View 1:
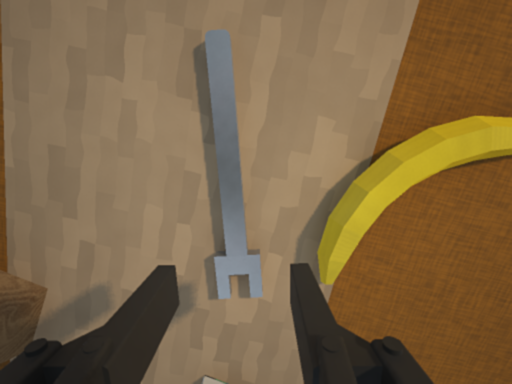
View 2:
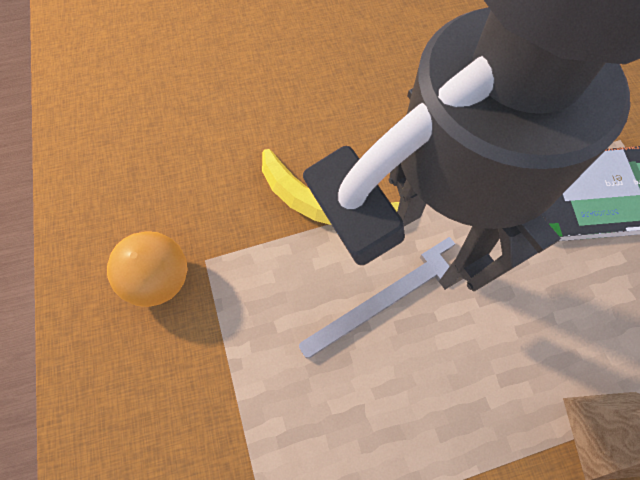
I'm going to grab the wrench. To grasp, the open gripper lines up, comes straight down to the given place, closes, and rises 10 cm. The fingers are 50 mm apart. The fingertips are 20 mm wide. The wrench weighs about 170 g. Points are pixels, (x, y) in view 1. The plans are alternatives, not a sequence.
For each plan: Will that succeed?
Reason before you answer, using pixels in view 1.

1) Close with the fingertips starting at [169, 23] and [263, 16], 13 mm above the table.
Way in: clear.
Between the pads: nothing. They close 5 mm short of it.
Answer: No

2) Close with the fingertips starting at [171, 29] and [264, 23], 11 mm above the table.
Way in: clear.
Between the pads: nothing. They close 2 mm short of it.
Answer: No

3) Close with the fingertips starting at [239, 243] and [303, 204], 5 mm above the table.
Way in: a finger hits the wrench at [237, 262].
Answer: No
